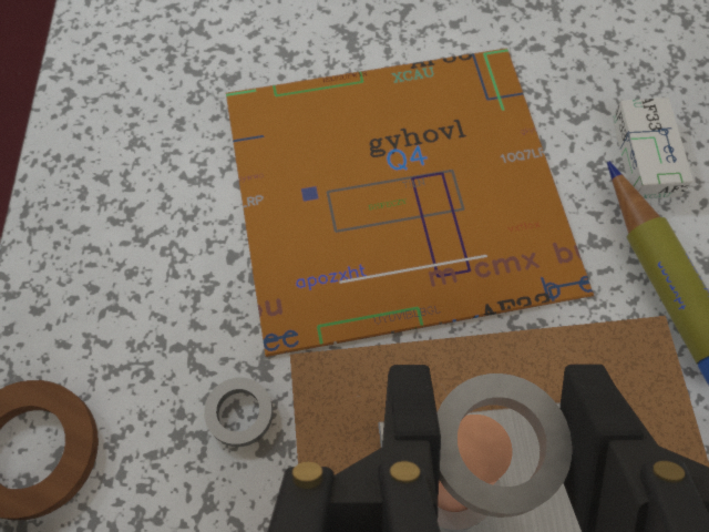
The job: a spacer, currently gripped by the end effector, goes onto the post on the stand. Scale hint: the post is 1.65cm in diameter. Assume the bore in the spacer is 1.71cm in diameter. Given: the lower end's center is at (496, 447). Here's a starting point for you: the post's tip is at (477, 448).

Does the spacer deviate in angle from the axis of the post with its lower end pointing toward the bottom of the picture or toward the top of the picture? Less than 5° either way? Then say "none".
none
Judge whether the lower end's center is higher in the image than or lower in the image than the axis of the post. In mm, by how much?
Lower, 5.2 mm
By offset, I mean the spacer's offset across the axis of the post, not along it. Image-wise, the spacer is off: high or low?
Low
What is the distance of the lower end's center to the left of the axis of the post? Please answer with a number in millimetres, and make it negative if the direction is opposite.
0.5
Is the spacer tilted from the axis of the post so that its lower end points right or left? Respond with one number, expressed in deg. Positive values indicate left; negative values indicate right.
0
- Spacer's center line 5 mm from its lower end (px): (500, 442)
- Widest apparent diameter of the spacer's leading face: 140 px
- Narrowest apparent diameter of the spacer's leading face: 129 px
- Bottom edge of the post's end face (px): (479, 484)
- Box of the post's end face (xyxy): [442, 414, 512, 484]
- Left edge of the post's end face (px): (442, 448)
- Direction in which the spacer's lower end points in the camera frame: [0.00, 0.42, 0.91]
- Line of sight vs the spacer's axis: 15°
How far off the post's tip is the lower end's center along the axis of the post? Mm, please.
Unclear from nearly end-on: roughly 20 to 40 mm. A look from the side would settle it.
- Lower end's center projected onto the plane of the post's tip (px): (476, 471)
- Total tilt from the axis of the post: 0°
